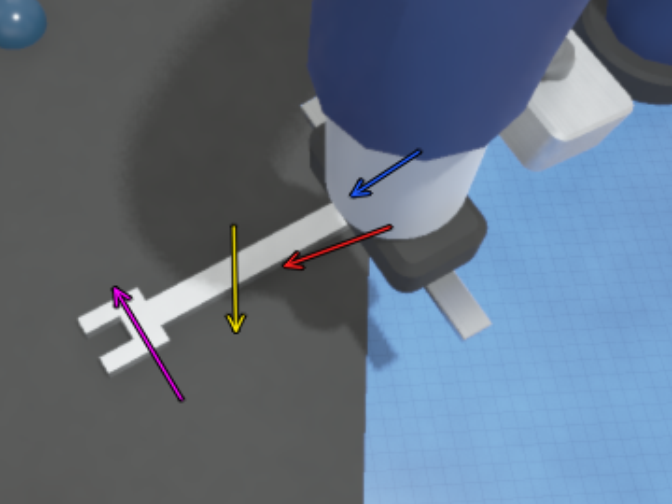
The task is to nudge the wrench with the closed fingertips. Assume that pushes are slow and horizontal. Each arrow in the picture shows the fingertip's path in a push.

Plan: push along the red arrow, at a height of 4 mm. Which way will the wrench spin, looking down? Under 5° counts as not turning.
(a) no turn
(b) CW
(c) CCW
a
